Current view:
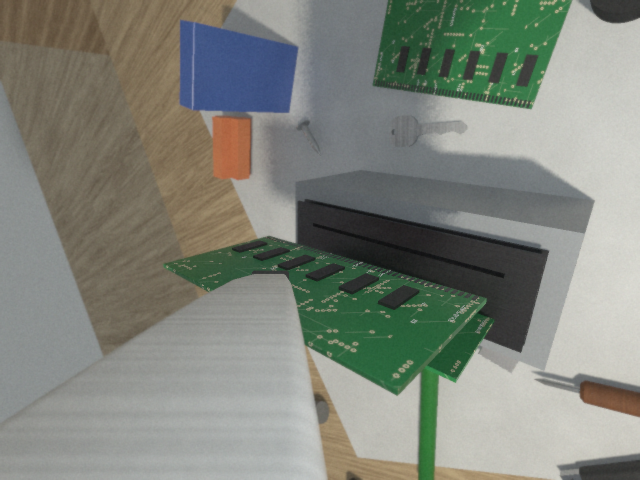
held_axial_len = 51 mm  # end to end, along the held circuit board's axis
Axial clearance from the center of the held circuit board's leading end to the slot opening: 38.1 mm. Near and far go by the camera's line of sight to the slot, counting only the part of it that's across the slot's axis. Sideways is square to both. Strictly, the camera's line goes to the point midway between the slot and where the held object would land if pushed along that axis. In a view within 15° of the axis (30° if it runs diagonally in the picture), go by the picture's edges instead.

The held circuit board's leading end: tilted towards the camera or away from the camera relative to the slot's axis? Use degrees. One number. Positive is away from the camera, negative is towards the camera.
-1.3

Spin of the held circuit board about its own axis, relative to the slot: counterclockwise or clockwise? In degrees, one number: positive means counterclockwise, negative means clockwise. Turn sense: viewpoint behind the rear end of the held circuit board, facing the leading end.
2.9

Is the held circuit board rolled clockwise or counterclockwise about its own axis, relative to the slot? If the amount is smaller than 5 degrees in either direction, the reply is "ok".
ok

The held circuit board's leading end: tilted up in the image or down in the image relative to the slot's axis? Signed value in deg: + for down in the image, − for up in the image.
2.8

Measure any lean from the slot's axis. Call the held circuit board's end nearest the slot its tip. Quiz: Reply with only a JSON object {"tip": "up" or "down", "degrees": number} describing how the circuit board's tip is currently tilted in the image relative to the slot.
{"tip": "down", "degrees": 2.8}

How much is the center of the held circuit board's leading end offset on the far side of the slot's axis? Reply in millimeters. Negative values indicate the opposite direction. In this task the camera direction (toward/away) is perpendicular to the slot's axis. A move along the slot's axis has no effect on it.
-6

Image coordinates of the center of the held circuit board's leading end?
x=352, y=261

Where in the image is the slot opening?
x=391, y=245

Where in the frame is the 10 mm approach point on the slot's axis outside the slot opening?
x=380, y=251

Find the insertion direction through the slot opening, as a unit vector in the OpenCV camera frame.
[0.64, -0.24, 0.73]

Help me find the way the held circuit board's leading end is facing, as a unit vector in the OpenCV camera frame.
[0.68, -0.21, 0.71]

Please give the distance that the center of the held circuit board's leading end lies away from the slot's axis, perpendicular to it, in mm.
6 mm
